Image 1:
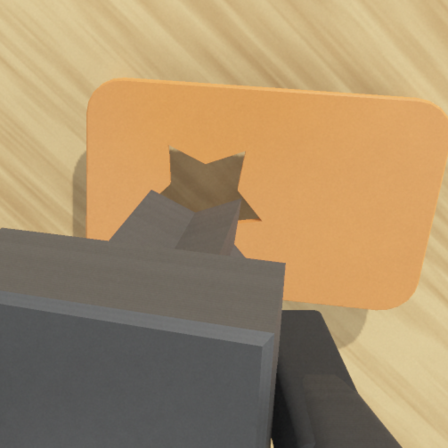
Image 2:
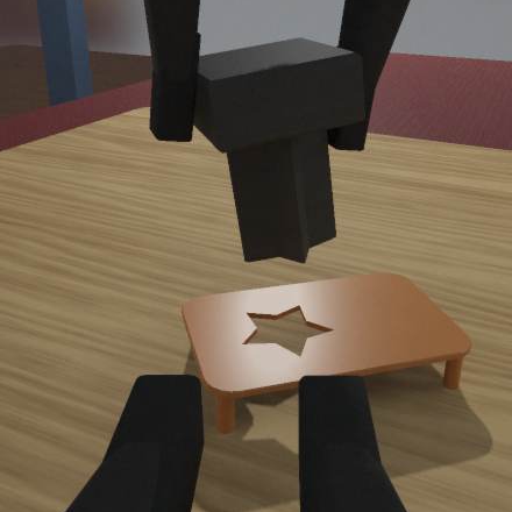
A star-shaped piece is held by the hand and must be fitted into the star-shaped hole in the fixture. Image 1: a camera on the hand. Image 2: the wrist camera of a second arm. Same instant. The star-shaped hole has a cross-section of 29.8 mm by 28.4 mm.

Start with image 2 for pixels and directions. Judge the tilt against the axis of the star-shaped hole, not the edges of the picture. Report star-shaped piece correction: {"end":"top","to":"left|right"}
{"end":"top","to":"right"}

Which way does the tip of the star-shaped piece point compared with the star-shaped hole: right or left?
Right

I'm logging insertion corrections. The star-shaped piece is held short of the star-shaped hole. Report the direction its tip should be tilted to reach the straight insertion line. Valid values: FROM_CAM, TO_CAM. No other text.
TO_CAM

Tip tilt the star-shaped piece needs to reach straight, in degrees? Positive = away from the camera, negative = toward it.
-2°

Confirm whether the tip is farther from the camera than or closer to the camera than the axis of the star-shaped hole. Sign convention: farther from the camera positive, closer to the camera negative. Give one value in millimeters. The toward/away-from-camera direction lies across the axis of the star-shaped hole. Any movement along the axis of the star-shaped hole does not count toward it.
+0.3

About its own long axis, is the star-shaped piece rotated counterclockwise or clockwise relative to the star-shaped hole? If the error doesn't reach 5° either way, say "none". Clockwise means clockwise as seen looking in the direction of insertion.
none

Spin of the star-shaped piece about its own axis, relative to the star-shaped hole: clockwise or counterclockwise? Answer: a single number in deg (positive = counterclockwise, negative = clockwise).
+3

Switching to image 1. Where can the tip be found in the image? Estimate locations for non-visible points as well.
[195, 249]

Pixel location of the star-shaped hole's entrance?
[202, 197]

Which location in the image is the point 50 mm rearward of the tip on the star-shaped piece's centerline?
[107, 426]

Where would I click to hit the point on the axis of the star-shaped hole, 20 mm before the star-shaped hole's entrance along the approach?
[197, 232]

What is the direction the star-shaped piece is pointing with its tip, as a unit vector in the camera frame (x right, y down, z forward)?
[0.27, -0.32, 0.91]

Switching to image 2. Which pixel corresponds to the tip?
[286, 245]

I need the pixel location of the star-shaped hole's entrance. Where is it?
[284, 328]

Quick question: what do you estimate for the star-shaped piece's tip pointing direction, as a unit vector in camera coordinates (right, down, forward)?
[0.12, 0.89, 0.44]

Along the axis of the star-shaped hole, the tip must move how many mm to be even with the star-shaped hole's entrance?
28.6 mm

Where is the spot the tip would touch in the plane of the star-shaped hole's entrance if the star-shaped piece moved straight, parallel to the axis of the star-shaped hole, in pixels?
[284, 328]

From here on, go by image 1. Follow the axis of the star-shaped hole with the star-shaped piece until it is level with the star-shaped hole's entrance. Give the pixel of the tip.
[202, 196]
